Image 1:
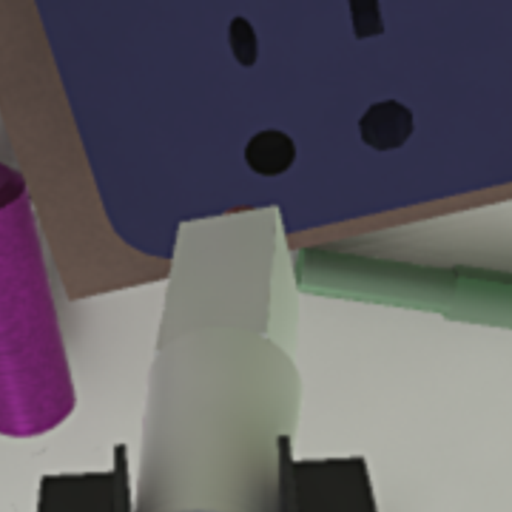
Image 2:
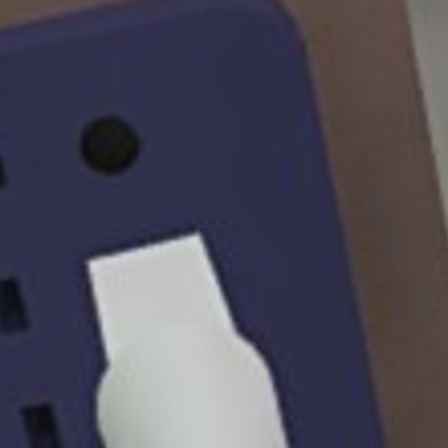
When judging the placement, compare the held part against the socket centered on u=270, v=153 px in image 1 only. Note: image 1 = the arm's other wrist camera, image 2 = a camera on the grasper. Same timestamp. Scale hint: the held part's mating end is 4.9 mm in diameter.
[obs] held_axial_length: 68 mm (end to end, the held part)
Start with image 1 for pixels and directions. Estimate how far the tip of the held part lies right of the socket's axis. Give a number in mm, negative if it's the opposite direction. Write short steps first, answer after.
Tip at (244,227), socket at (270,153)
Gap along the axis ≈ 24.3 mm
Pushed straight in, it lands at (231,114)
Its miss has a component of 33.5 px left
Scale that way ≈ 9.17 px/mm
Offset = 33.5 / 9.17 = 3.7 mm
Answer: -3.7
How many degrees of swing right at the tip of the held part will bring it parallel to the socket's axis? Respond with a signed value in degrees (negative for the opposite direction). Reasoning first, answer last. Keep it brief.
Tip at (244,227)
30 mm back along its center line: (221,414)
If it were straight, that would be at (267,420)
The difference has a component of 43.9 px left
At about 12.84 px/mm, that's 43.9 / 12.84 = 3.4 mm
Its rear end leans asin(3.4 / 30) = 7° that way, so its tip points right
Answer: -7
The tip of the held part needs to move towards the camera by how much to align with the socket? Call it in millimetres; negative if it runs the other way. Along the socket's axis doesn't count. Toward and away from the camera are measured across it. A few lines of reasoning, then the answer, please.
Image 1: tip at (244,227), socket at (270,153)
Image 2: tip at (149,277), socket at (109,146)
Let g be the gap along the axis, d the offset away from image 1's camera, and s the offset to the right in image 1
s ≈ -3.7 mm
In image 1 it looks 6.4 mm out along the axis: 0.46 g + 0.89 d + 0.02 s = 6.4
In image 2 it looks 10.1 mm out along the axis: 0.26 g - 0.92 d + 0.28 s = 10.1
Solving: g = 24.2 mm, d = -5.3 mm
Answer: -5.3
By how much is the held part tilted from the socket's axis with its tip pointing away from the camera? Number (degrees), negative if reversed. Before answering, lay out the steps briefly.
Tip at (244,227)
30 mm back along its center line: (221,414)
If it were straight, that would be at (267,420)
The difference has a component of 10.6 px closer to the camera
At about 10.18 px/mm, that's 10.6 / 10.18 = 1.0 mm
Its rear end leans asin(1.0 / 30) = 2° that way, so its tip points farther from the camera
Answer: 2
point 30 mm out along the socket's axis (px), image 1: (293,300)
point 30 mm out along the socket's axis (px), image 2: (93,242)
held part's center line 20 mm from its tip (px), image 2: (175,367)
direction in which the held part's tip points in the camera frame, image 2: [-0.12, -0.37, 0.92]
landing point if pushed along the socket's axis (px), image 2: (156,196)
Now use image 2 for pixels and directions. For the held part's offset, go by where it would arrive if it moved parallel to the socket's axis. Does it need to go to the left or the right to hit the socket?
left
